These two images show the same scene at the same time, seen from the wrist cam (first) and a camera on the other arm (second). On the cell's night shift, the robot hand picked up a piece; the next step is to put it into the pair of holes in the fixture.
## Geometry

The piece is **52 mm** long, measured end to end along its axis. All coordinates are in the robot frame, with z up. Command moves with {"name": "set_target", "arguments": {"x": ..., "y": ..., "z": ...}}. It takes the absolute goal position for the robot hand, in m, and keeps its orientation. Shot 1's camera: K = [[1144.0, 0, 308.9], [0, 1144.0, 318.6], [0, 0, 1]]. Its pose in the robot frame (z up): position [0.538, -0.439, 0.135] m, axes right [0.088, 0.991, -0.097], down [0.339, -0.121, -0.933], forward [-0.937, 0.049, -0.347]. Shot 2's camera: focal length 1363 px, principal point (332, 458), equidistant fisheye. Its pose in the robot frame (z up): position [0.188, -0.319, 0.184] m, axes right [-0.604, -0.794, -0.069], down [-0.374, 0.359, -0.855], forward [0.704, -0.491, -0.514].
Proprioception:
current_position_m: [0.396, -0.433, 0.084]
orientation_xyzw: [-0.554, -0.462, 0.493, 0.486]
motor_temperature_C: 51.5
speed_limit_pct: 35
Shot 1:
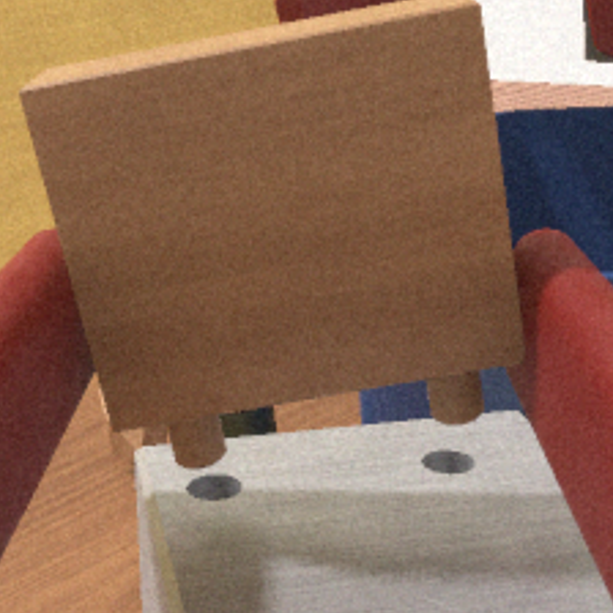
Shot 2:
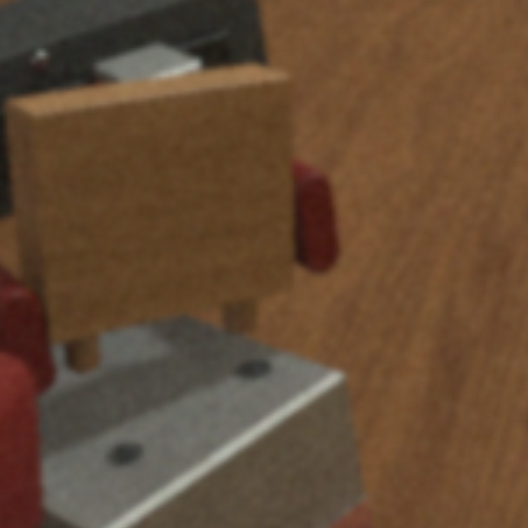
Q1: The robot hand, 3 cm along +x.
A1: {"name": "set_target", "arguments": {"x": 0.426, "y": -0.433, "z": 0.084}}
